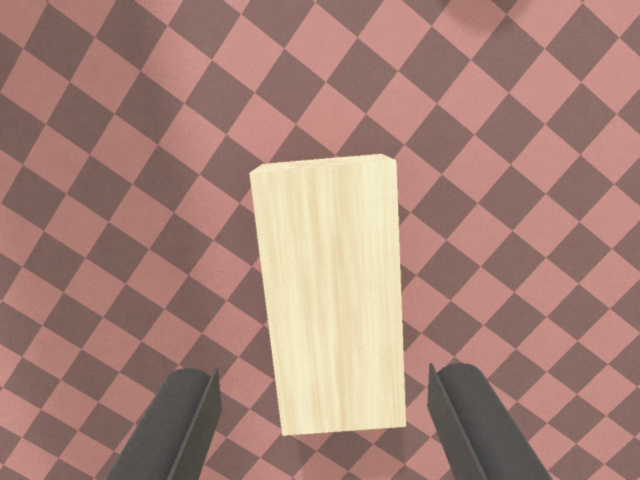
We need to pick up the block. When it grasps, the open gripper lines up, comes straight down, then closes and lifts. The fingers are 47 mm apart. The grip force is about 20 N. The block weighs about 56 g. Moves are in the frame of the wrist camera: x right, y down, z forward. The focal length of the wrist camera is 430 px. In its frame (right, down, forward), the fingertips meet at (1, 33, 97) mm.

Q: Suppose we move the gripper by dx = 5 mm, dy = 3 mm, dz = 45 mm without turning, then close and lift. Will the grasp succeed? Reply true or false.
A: true

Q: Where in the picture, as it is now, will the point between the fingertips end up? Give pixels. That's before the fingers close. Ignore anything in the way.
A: (338, 349)

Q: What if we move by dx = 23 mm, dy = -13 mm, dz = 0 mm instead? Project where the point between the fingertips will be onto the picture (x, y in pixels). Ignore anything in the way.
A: (424, 328)
